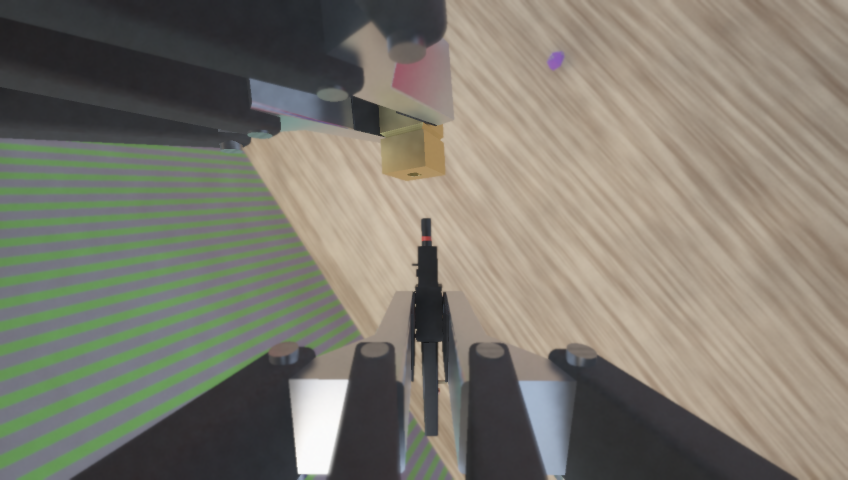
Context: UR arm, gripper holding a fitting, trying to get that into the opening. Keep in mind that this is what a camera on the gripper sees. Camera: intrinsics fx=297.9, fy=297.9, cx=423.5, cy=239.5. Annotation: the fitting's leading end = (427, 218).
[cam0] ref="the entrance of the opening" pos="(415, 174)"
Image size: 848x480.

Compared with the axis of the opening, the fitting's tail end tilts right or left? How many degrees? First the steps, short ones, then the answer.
Tip at (427, 218)
50 mm back along its center line: (431, 398)
If it were straight, that would be at (436, 394)
The difference has a component of 5.7 px left
At about 3.57 px/mm, that's 5.7 / 3.57 = 1.6 mm
Its tail end leans asin(1.6 / 50) = 2° that way, so its tip points right
Final answer: Left, 2°

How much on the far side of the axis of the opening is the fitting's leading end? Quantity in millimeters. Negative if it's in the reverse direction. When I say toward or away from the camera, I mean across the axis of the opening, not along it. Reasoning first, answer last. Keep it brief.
Tip at (427, 218), opening at (415, 174)
Gap along the axis ≈ 11.5 mm
Pushed straight in, it lands at (425, 178)
Its miss has a component of 4.2 px away from the camera
Scale that way ≈ 0.78 px/mm
Offset = 4.2 / 0.78 = 5.4 mm
Final answer: 5.4

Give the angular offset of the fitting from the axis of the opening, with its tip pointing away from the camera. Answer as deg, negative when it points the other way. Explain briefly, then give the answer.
Tip at (427, 218)
50 mm back along its center line: (431, 398)
If it were straight, that would be at (436, 394)
The difference has a component of 3.8 px towards the camera
At about 1.88 px/mm, that's 3.8 / 1.88 = 2.0 mm
Its tail end leans asin(2.0 / 50) = 2° that way, so its tip points away from the camera
Final answer: 2

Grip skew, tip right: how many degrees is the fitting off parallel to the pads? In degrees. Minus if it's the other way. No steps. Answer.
-1

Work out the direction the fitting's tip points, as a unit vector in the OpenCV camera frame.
[-0.02, -1.00, 0.04]

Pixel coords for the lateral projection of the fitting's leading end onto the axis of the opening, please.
(417, 217)
